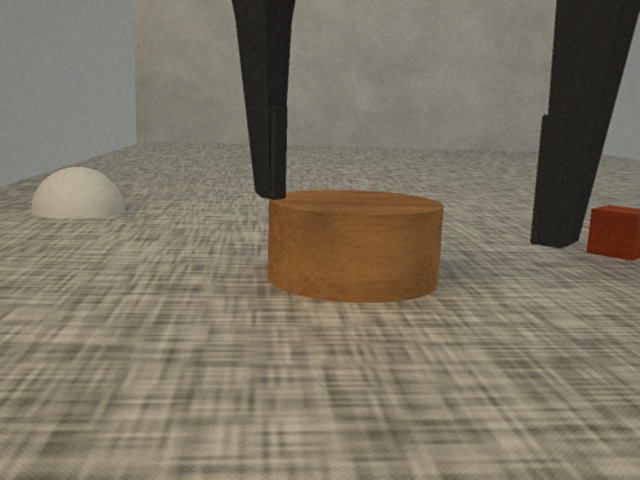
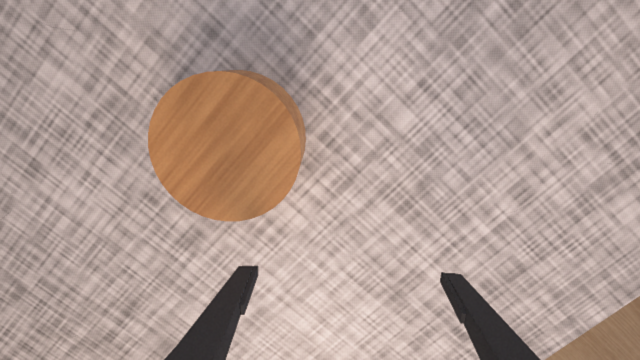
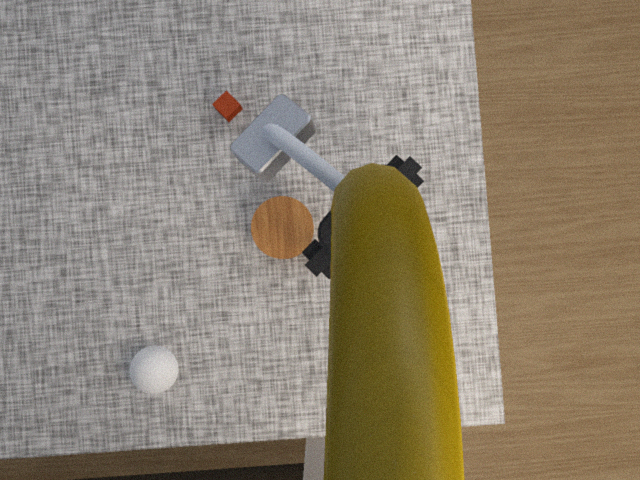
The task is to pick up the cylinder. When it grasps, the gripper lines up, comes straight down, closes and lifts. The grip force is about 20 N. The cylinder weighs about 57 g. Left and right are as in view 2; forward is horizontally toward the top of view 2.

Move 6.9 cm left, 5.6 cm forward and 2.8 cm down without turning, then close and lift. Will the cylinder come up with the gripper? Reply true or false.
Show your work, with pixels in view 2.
Open fingertips: [120, 132] and [287, 137]
Their height above the table: 0.8 cm
Way in: a finger hits the cylinder at [285, 142].
Answer: false
